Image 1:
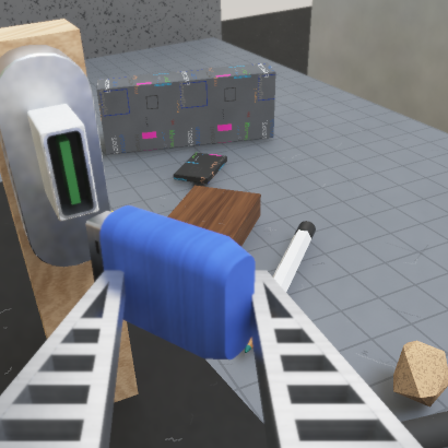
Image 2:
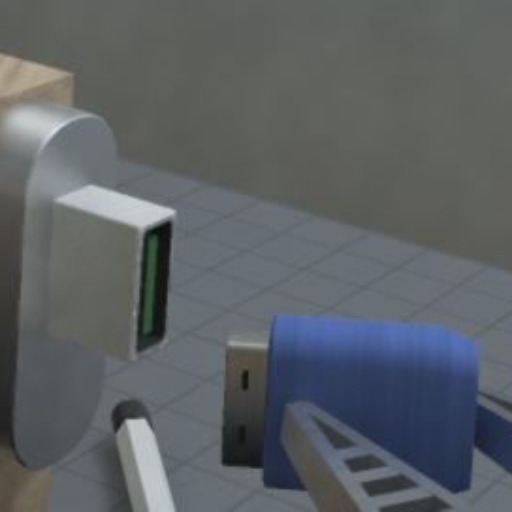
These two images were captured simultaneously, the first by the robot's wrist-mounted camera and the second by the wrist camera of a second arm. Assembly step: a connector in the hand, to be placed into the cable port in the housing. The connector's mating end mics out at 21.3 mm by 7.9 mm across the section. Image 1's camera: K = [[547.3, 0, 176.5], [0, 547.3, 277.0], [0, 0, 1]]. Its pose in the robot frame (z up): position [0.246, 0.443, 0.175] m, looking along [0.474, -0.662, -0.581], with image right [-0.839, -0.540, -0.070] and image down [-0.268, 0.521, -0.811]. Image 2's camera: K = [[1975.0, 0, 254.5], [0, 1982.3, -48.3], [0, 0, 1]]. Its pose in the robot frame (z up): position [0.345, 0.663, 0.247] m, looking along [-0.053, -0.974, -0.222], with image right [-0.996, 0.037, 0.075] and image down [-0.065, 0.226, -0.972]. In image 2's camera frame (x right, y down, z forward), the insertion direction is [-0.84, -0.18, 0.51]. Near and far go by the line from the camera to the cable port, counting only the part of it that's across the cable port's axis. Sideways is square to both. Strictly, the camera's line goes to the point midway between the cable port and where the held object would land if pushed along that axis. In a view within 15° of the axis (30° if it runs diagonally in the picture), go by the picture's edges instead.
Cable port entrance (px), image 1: (71, 174)
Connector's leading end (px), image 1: (102, 254)
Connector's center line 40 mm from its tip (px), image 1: (235, 307)
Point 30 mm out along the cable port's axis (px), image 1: (104, 228)
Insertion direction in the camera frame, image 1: [-0.38, -0.52, 0.77]
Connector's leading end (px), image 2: (225, 397)
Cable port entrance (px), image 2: (154, 286)
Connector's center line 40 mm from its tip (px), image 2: (466, 415)
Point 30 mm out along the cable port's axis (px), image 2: (306, 337)
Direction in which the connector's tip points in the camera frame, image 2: [-1.00, -0.06, 0.06]
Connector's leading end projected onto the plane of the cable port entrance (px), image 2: (152, 371)
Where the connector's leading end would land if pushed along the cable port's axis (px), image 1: (86, 227)
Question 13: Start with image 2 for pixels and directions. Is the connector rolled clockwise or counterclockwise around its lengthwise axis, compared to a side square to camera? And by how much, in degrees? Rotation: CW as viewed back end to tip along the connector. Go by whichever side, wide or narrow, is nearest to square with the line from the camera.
Counterclockwise, 21 degrees
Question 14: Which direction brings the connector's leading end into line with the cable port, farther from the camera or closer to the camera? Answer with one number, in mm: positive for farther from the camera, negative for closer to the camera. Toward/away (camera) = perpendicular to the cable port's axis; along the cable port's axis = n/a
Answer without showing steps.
-9
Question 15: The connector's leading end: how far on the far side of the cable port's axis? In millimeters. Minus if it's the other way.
9
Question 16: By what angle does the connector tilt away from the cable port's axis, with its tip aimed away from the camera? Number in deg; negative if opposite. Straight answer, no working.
-25
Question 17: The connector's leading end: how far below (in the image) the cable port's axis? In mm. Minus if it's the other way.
13
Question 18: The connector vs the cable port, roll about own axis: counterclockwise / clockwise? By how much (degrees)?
Clockwise, 4 degrees
